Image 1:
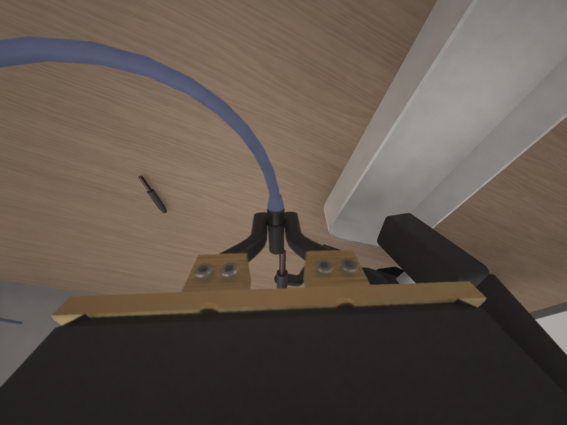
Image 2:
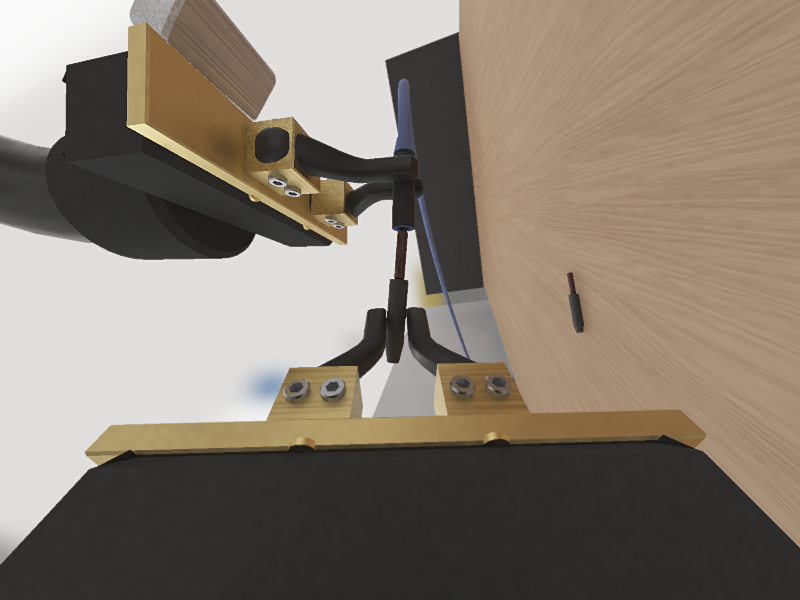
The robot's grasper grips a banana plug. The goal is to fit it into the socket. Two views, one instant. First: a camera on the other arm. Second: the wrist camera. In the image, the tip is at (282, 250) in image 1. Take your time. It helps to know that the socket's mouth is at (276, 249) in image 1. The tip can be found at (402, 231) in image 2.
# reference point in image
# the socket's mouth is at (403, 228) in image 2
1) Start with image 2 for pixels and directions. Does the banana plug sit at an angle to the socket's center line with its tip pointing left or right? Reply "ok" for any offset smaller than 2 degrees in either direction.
right
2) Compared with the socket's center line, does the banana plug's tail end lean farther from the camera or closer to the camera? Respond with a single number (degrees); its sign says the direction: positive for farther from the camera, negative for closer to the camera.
2
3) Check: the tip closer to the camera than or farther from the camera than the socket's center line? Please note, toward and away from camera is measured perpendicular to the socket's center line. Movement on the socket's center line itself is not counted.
closer
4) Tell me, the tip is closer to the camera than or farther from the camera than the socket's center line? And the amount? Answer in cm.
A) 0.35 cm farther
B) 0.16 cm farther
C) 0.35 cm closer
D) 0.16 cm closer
C
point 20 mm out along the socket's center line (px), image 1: (277, 272)
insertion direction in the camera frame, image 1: [0.00, -0.82, -0.58]
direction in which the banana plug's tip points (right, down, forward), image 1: [0.02, -0.85, -0.52]
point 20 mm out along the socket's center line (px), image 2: (402, 280)
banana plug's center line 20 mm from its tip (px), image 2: (398, 285)
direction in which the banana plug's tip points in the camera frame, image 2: [0.08, -1.00, -0.04]
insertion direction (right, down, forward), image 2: [0.01, -1.00, -0.01]
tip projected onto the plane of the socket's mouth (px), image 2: (402, 225)
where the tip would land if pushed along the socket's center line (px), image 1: (282, 248)
